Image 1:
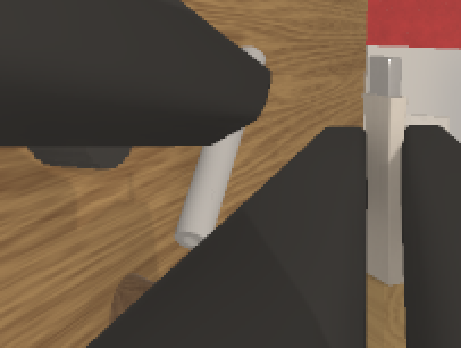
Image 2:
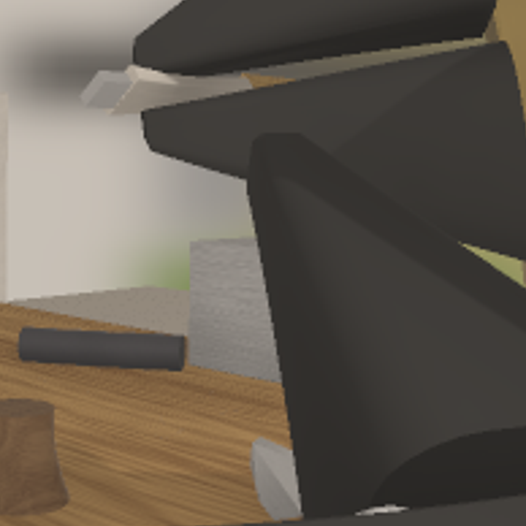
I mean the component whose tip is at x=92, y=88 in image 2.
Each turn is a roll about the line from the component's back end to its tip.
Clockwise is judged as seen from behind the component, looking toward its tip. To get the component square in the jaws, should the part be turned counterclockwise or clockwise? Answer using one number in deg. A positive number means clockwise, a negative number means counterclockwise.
-29
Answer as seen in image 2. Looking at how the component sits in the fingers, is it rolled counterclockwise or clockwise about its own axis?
Counterclockwise
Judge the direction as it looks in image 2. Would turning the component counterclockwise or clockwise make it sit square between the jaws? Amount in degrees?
29 deg clockwise
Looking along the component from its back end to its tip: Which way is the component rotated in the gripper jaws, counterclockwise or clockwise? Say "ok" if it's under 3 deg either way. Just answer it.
Clockwise
